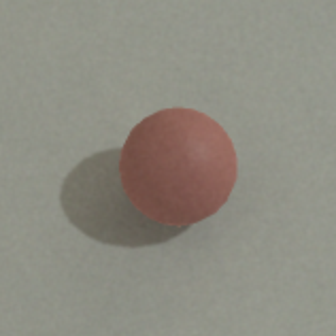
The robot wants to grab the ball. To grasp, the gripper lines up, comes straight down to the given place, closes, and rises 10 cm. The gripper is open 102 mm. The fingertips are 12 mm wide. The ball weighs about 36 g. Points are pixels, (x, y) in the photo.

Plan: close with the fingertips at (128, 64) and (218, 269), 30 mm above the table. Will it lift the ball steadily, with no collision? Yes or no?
Yes
